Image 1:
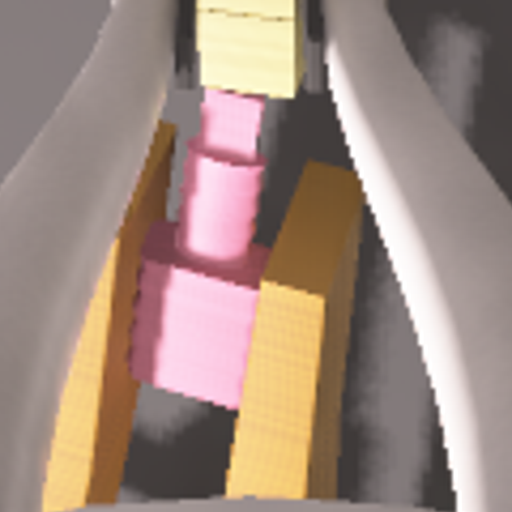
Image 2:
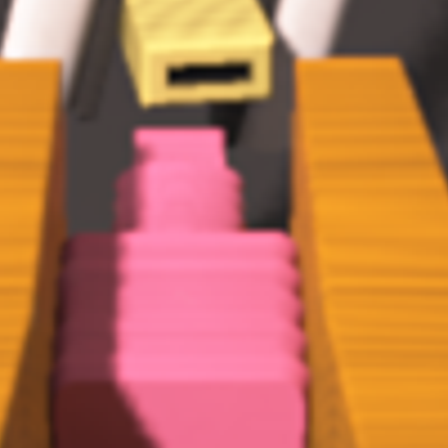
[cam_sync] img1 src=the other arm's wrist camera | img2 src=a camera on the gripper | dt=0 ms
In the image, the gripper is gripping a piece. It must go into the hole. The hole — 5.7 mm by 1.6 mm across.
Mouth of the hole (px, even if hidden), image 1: (253, 81)
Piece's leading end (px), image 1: (235, 91)
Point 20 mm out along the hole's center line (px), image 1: (255, 261)
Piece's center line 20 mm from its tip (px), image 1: (210, 258)
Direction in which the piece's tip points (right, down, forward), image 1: [0.13, -0.87, -0.47]
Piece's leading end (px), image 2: (179, 138)
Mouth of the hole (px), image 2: (209, 73)
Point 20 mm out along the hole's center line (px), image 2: (264, 207)
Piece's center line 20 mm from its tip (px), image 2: (179, 287)
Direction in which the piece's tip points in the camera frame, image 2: [0.00, -0.38, 0.92]
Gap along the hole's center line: 3.3 mm
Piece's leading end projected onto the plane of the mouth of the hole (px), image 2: (171, 117)
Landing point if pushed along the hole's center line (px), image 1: (235, 60)
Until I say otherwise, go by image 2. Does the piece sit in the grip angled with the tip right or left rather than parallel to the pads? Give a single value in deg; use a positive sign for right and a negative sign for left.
0
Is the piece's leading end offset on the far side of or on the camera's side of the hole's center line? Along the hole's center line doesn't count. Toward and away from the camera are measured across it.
Far side
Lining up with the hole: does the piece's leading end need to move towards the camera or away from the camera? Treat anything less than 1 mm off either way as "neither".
Towards
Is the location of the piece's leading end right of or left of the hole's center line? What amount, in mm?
3.3 mm left
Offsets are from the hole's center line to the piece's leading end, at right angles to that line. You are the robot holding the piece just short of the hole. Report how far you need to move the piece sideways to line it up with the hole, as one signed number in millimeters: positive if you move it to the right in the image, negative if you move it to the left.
+3.3 mm
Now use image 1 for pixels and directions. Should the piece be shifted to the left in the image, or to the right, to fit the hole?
It should be shifted to the right.
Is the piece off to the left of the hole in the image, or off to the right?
It's off to the left.
